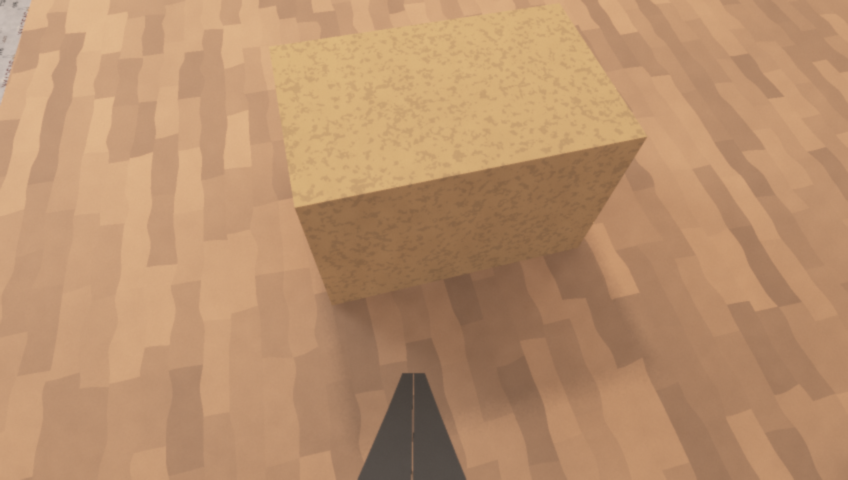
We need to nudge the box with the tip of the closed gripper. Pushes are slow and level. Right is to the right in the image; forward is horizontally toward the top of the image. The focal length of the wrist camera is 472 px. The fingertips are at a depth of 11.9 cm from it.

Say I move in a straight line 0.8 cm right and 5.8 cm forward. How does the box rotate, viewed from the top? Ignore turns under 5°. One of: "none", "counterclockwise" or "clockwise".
none
